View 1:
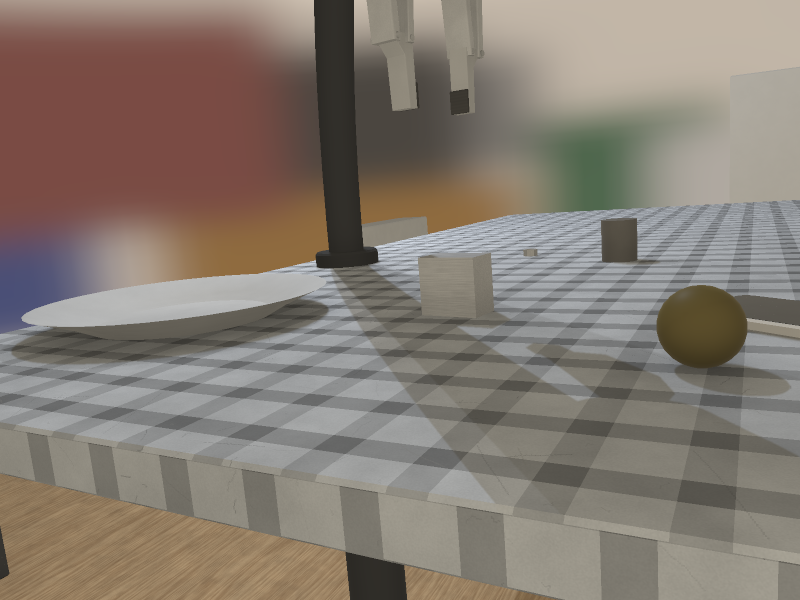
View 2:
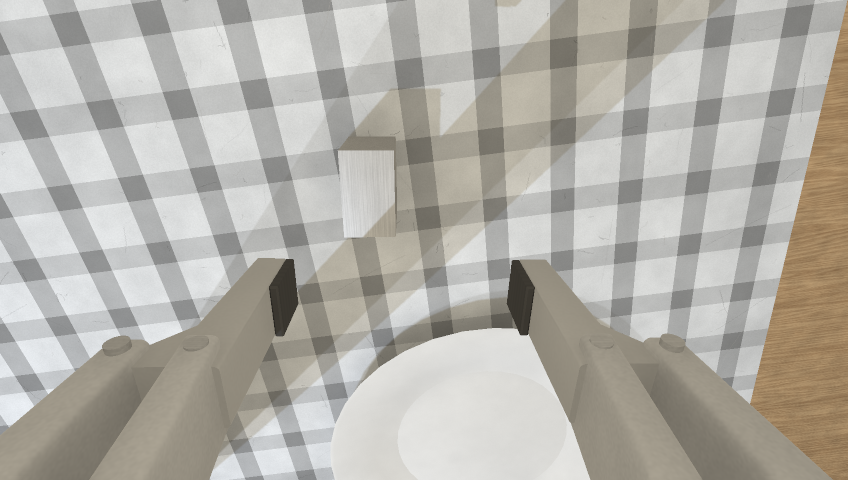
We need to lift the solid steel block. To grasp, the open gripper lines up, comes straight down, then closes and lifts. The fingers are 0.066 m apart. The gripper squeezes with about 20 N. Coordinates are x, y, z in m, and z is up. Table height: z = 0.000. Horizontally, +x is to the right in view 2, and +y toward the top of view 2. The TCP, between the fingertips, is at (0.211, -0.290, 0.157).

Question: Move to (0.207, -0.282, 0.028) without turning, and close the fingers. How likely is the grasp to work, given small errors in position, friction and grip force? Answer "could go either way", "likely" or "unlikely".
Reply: could go either way

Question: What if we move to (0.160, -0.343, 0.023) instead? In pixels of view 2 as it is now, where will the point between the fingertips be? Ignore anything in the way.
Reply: (328, 256)

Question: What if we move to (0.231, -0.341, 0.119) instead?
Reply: (453, 341)

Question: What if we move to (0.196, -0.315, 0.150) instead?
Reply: (364, 334)
